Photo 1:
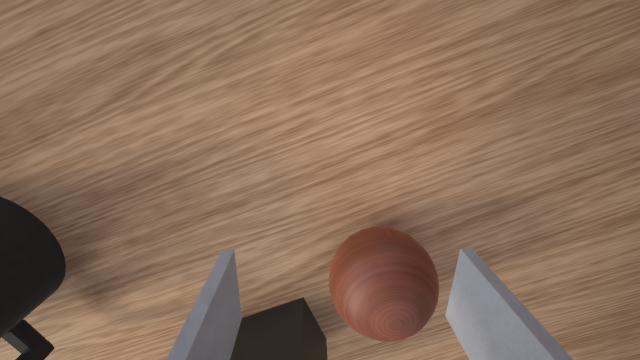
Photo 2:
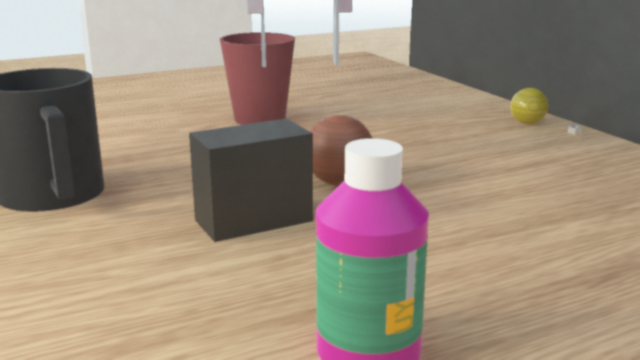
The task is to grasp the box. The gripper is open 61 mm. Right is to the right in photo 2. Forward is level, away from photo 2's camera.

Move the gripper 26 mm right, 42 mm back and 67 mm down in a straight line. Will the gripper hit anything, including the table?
Yes.
